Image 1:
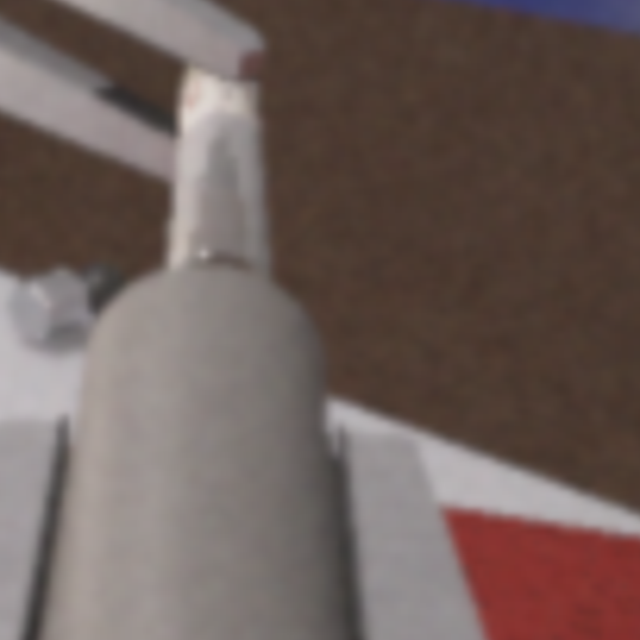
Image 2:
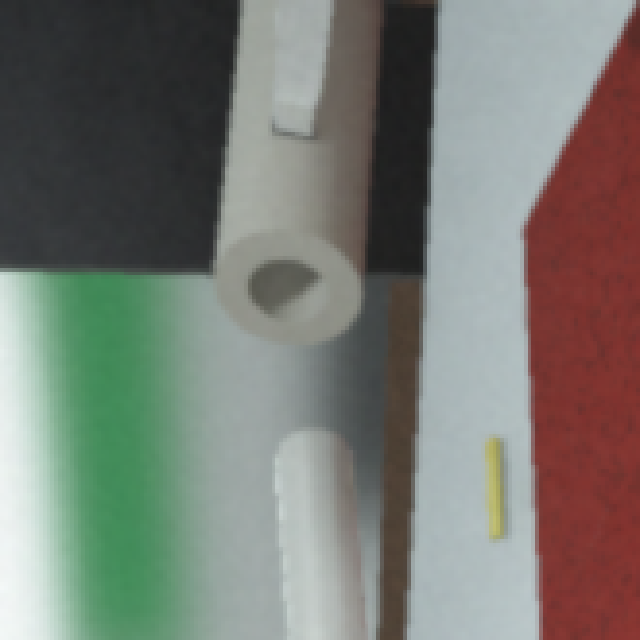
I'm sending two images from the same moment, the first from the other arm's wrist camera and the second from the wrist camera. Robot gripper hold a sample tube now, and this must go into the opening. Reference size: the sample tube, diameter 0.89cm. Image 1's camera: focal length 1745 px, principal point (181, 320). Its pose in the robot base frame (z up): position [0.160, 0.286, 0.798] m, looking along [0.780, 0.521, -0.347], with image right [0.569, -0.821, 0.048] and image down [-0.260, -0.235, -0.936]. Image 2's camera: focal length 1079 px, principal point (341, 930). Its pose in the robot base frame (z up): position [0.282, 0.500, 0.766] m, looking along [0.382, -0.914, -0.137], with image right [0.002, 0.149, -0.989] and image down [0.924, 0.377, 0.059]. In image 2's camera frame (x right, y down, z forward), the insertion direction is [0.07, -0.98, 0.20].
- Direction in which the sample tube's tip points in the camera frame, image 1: [-0.02, 0.35, -0.94]
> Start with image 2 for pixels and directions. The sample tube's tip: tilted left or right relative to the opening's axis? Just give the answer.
Left
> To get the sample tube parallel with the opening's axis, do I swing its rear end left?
Yes
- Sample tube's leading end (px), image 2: (312, 450)
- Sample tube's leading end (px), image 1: (219, 298)
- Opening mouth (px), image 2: (288, 291)
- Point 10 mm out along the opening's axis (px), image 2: (281, 363)
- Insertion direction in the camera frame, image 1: [-0.03, 0.48, -0.88]
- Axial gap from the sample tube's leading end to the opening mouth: 20 mm
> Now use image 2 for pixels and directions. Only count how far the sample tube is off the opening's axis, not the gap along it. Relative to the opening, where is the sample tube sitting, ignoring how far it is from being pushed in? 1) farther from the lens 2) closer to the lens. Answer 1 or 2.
1
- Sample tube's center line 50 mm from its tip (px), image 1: (220, 146)
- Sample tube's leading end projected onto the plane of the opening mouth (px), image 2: (324, 304)
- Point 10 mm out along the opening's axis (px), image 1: (207, 307)
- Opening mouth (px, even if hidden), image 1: (204, 372)
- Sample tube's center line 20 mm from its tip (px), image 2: (325, 605)
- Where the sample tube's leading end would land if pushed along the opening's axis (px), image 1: (216, 424)
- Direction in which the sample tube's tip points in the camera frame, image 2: [-0.08, -0.98, 0.19]
